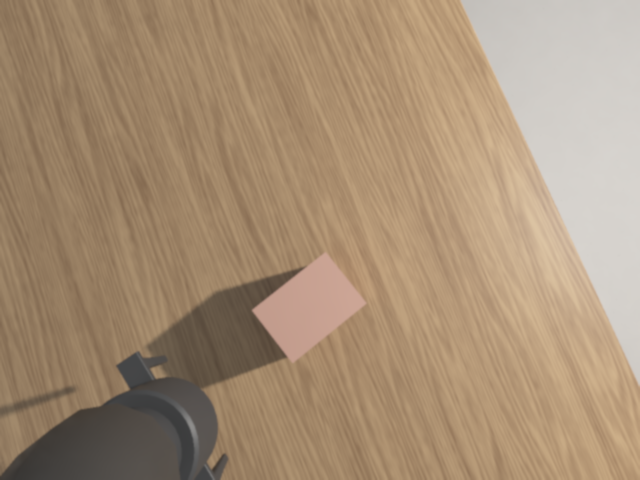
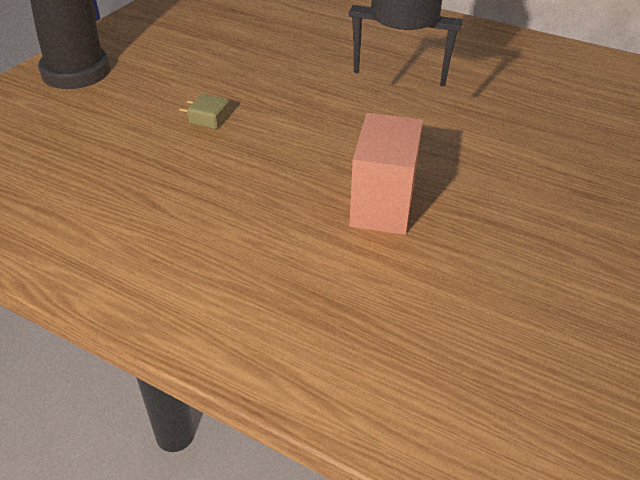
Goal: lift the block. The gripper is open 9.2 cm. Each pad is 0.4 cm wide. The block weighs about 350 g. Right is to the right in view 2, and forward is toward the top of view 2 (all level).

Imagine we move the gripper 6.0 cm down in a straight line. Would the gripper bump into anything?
No
